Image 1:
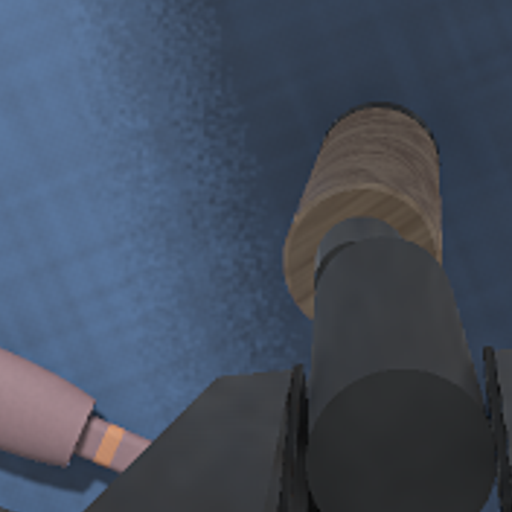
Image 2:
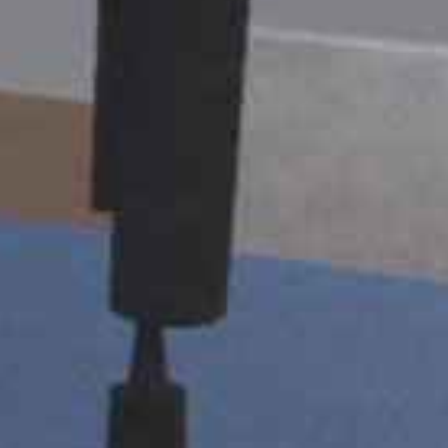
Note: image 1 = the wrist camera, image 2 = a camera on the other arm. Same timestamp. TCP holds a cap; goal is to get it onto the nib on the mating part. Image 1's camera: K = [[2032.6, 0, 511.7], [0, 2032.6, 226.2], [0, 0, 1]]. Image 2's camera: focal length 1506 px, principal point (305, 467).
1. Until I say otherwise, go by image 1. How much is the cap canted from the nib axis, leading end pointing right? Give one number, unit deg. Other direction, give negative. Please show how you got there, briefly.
Leading end at (383, 304)
50 mm back along its center line: (400, 447)
If it were straight, that would be at (369, 449)
The difference has a component of 31.0 px right
At about 14.24 px/mm, that's 31.0 / 14.24 = 2.2 mm
Its back end leans asin(2.2 / 50) = 3° that way, so its leading end points left
So: -3

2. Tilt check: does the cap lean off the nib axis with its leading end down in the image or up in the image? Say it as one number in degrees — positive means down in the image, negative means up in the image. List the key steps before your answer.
Leading end at (383, 304)
50 mm back along its center line: (400, 447)
If it were straight, that would be at (369, 449)
The difference has a component of 2.0 px up in the image
At about 13.75 px/mm, that's 2.0 / 13.75 = 0.1 mm
Its back end leans asin(0.1 / 50) = 0° that way
So: 0

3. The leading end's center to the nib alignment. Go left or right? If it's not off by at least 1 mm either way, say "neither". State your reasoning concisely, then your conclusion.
Leading end at (383, 304), nib at (356, 301)
Gap along the axis ≈ 2.3 mm
Pushed straight on, it lands at (384, 299)
Its miss has a component of 28.3 px right
Scale that way ≈ 10.47 px/mm
Offset = 28.3 / 10.47 = 2.7 mm
So: left
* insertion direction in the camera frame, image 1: [-0.04, -0.17, 0.99]
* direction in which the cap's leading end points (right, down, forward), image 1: [-0.08, -0.16, 0.98]
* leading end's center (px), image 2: (167, 309)
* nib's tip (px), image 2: (149, 324)
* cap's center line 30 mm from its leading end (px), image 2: (184, 31)
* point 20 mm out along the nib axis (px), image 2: (153, 145)
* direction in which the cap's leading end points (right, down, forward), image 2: [-0.09, 0.91, 0.40]
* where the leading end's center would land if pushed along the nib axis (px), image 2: (166, 329)

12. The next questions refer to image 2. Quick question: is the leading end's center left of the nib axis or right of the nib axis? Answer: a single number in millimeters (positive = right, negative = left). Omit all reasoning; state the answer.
2.0

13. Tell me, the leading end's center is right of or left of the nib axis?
right
